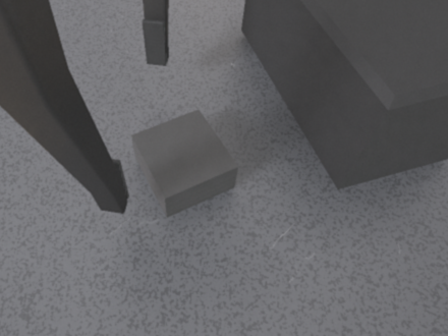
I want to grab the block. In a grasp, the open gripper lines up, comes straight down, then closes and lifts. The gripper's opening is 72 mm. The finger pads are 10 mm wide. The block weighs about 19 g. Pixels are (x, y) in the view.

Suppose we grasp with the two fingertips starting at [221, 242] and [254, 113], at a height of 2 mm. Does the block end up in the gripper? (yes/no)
no
